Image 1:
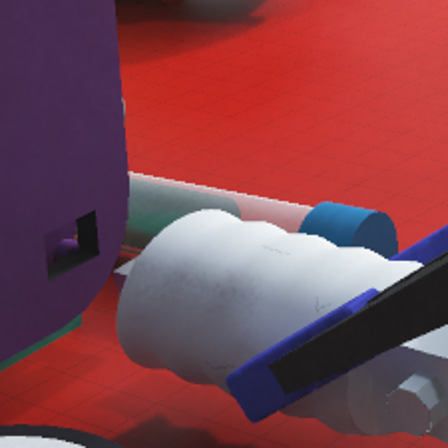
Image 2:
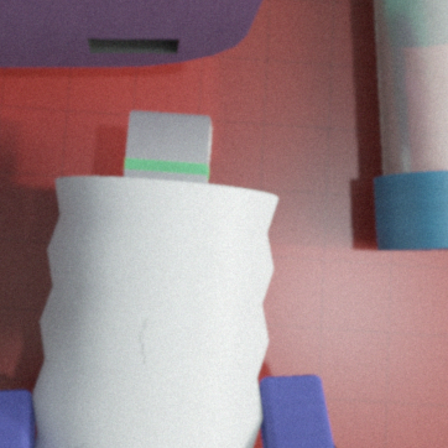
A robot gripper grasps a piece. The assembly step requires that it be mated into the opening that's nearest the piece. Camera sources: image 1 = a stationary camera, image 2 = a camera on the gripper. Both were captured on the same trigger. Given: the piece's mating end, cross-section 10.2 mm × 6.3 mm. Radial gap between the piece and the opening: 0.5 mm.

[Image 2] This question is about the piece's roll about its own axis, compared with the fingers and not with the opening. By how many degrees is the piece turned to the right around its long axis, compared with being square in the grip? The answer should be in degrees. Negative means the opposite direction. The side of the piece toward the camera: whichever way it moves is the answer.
-6.1
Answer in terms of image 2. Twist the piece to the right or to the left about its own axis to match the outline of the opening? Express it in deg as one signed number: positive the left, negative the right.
-6.1
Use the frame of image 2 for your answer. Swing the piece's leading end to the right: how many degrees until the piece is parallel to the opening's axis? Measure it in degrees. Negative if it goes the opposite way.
-5.1
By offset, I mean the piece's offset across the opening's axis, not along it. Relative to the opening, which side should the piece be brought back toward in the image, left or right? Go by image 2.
Left
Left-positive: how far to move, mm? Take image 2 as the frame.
4.9 mm
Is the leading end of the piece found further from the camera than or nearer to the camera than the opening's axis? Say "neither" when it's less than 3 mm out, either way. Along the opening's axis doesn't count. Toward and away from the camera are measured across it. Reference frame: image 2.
Further
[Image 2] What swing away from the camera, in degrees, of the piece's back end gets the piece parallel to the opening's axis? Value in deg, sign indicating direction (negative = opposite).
0.0
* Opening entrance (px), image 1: (72, 245)
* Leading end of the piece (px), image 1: (139, 274)
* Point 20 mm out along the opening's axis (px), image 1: (180, 270)
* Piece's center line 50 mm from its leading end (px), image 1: (411, 355)
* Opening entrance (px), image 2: (133, 46)
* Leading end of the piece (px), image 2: (172, 117)
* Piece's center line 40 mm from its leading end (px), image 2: (144, 436)
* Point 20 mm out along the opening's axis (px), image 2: (133, 205)
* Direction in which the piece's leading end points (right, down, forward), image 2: [0.09, -0.99, 0.15]
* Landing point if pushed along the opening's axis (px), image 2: (171, 56)
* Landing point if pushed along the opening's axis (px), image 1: (97, 264)
